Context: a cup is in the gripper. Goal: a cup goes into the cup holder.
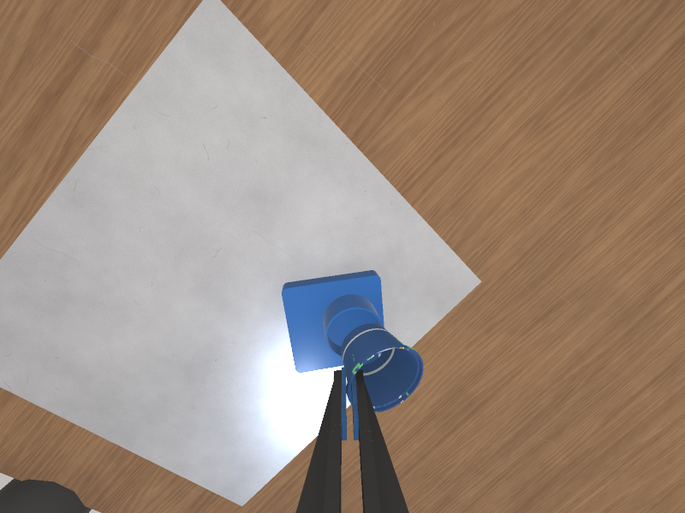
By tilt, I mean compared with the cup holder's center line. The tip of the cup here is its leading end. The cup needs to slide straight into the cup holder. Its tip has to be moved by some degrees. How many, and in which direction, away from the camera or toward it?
9.7 degrees, away from the camera.

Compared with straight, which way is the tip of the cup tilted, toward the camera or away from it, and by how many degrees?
Toward the camera, 9.7°

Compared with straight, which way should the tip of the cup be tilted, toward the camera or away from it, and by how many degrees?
Away from the camera, 9.7°

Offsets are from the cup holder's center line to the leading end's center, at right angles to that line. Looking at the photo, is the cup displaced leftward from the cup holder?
No

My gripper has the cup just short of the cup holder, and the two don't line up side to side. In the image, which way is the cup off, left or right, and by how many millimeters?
Right, 3.9 mm

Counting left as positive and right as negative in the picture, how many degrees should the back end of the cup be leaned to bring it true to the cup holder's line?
8.8°

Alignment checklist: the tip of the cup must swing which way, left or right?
right
